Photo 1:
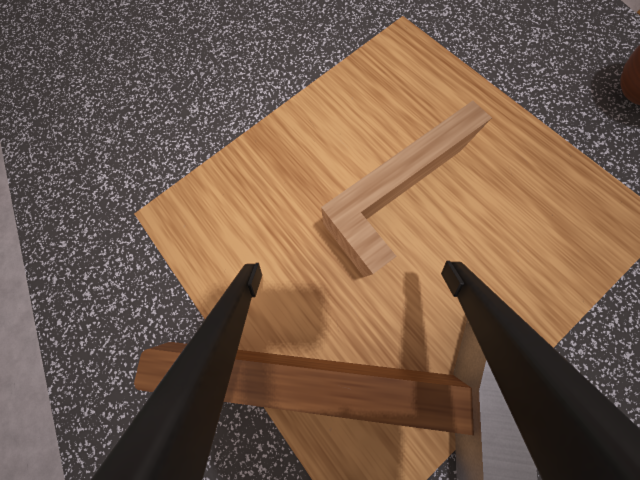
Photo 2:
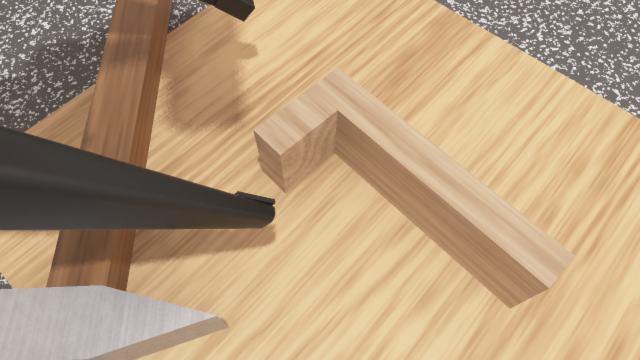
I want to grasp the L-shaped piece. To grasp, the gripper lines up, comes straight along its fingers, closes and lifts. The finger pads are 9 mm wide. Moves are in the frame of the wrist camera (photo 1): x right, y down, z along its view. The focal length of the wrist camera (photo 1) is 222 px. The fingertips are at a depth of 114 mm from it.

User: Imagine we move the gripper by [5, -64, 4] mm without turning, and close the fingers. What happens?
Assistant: The fingers miss it, and close on air.

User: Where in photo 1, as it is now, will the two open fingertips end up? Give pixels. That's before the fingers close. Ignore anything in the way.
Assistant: [272, 148] and [448, 142]

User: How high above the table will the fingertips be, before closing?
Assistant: 47 mm
